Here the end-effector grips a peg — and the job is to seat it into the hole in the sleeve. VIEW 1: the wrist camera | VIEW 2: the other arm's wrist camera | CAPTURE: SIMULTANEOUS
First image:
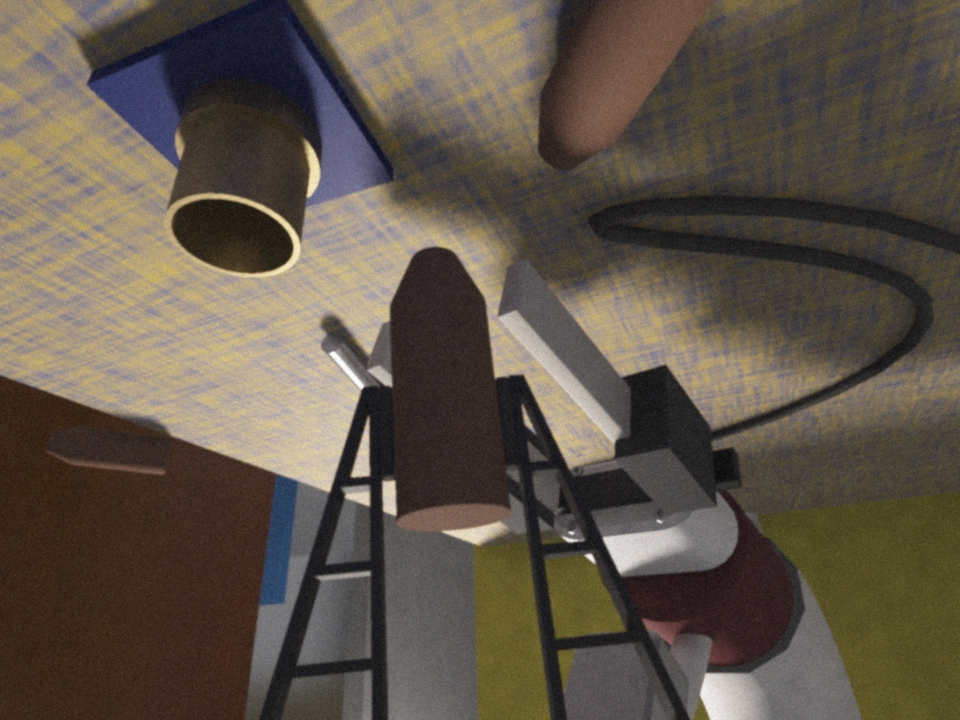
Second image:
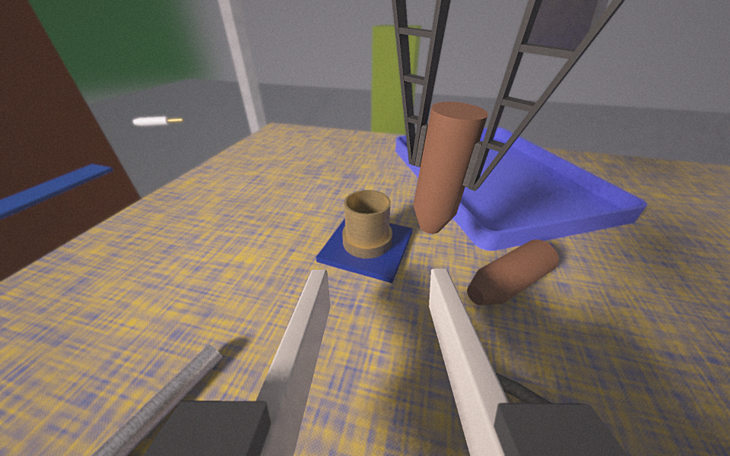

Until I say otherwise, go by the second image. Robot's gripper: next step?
Tilt the peg's back end 3° left and 2° to the far side, pivoting on its tip. Move the peg 32 mm left and 24 mm to the far side. Then slide it straight in.
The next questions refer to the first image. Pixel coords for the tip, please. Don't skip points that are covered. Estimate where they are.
x=434, y=261
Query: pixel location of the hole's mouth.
x=234, y=239
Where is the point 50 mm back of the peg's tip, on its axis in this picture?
x=453, y=506
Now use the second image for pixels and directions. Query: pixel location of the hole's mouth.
x=367, y=201
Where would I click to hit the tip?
x=430, y=226
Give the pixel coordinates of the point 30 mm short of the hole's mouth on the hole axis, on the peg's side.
x=367, y=149
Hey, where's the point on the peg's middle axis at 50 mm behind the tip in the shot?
x=457, y=116
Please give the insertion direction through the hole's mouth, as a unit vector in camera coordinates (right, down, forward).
[-0.01, 0.80, 0.60]
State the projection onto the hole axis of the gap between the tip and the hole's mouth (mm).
4 mm
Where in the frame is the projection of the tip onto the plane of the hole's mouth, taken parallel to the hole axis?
x=428, y=234
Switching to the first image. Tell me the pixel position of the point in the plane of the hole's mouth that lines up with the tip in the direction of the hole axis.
x=434, y=244
